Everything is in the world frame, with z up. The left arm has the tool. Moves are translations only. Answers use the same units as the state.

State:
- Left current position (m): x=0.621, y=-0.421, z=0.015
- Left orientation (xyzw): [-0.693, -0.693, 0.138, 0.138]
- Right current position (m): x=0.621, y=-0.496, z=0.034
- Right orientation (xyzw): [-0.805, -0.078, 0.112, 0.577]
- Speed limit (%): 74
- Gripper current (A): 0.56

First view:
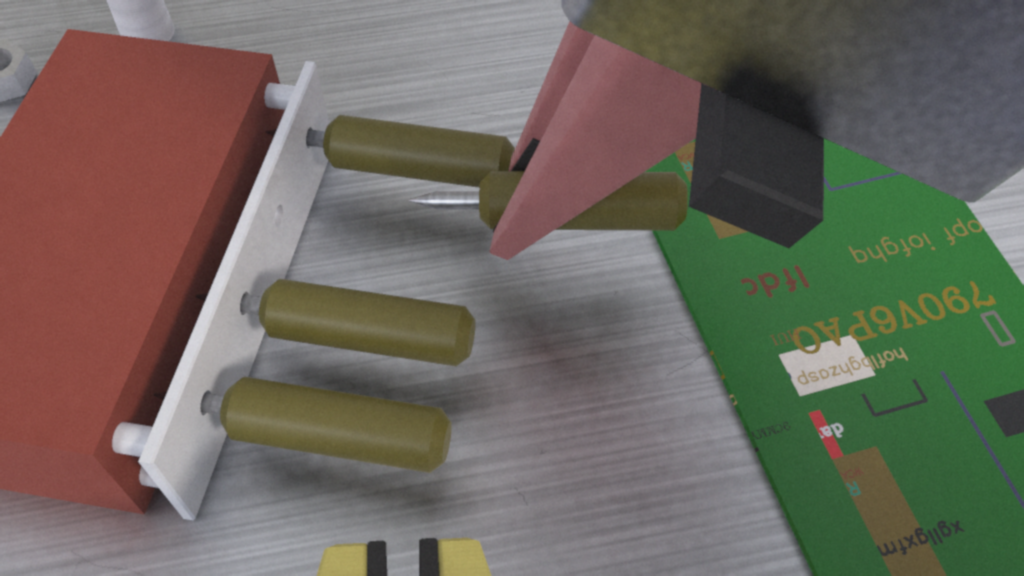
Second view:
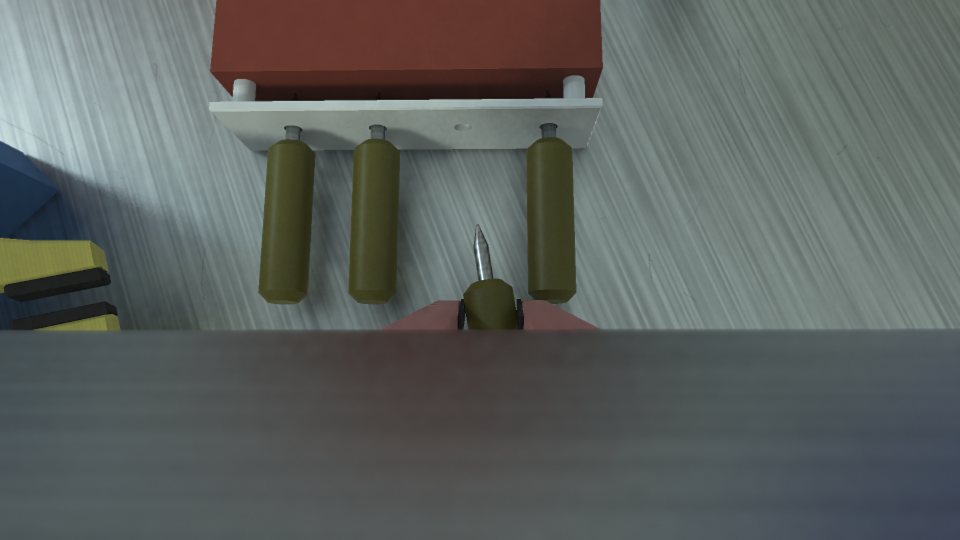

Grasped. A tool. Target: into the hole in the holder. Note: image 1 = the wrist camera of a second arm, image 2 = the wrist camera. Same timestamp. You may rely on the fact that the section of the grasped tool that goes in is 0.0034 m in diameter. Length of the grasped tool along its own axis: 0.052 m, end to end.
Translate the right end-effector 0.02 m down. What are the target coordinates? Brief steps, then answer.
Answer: Now at x=0.621, y=-0.496, z=0.034
Move by x=0.000, y=0.000, z=-0.020
x: 0.621 + 0.000 = 0.621
y: -0.496 + 0.000 = -0.496
z: 0.034 - 0.020 = 0.014
=> x=0.621, y=-0.496, z=0.014

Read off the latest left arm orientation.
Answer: [-0.693, -0.693, 0.138, 0.138]
